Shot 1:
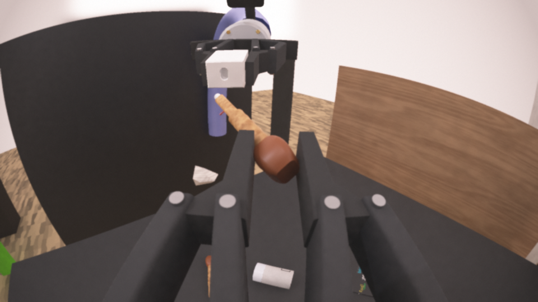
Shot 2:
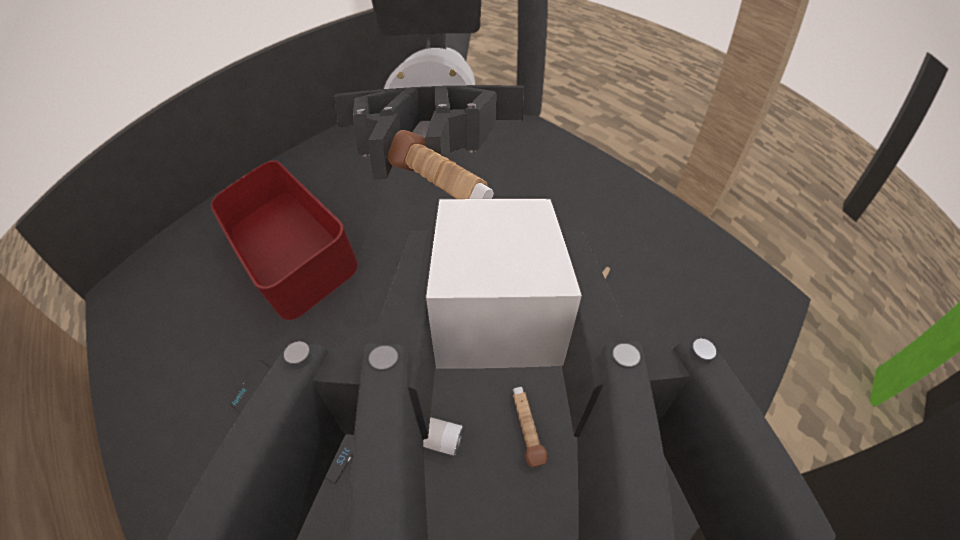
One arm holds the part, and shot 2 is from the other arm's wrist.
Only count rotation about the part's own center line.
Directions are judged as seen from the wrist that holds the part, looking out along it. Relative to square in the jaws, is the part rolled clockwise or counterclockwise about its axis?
Counterclockwise

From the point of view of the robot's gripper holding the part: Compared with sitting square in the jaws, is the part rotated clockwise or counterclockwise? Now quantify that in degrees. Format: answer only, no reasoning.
Counterclockwise, 30°
